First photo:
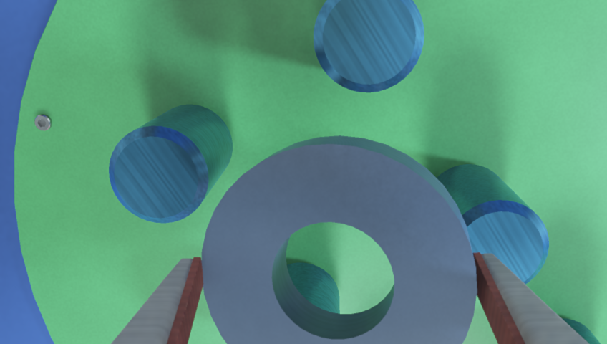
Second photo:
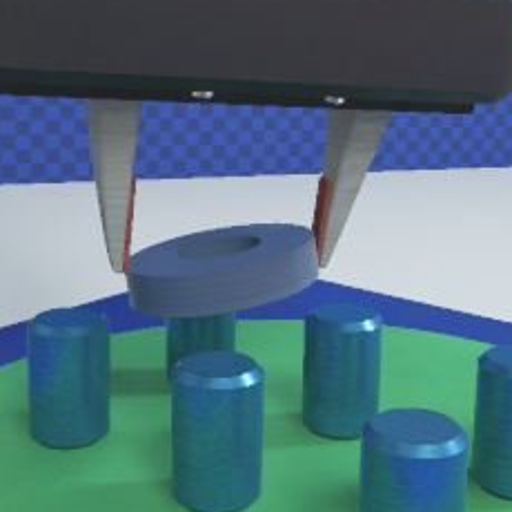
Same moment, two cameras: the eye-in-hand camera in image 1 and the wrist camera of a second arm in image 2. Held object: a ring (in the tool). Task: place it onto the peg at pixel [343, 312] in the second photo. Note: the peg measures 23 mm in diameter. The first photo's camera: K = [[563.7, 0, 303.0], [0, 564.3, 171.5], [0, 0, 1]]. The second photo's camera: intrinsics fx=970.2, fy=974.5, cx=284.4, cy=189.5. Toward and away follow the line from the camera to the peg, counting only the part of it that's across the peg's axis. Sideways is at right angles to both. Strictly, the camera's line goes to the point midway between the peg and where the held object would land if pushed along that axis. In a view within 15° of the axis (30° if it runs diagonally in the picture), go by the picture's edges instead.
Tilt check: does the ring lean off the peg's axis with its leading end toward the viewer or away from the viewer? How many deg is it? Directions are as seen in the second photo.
0°
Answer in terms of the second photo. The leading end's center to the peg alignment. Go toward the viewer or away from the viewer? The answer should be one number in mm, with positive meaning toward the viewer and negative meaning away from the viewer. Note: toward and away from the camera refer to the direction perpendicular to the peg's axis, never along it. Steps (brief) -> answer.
The second photo: leading end at (225, 286), peg at (343, 312)
The first photo: leading end at (340, 261), peg at (499, 251)
Let g be the gap along the axis, d the offset away from the second photo's camera, and s the offset to the right in the second photo
s ≈ -34.0 mm
In the second photo it looks 5.7 mm out along the axis: 0.95 g + 0.3 d + 0.02 s = 5.7
In the first photo it looks -28.0 mm across the axis (right is positive): 0.83 d + 0.55 s = -28.0
Solving: g = 10.3 mm, d = -11.2 mm
So: -11.2
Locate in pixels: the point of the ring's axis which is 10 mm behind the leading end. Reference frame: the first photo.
(332, 279)
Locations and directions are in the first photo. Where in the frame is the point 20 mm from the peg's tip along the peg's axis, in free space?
(529, 294)
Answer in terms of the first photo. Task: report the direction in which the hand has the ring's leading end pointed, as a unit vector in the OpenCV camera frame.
[0.22, -0.20, 0.96]
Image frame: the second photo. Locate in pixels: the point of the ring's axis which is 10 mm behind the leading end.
(219, 251)
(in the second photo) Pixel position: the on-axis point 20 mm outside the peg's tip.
(346, 245)
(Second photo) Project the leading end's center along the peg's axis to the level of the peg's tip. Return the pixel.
(225, 321)
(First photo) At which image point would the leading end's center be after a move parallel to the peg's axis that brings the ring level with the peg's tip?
(340, 242)
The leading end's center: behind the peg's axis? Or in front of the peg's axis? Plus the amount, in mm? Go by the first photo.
14.3 mm in front
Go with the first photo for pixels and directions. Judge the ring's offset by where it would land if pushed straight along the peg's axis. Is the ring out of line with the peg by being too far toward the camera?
Yes
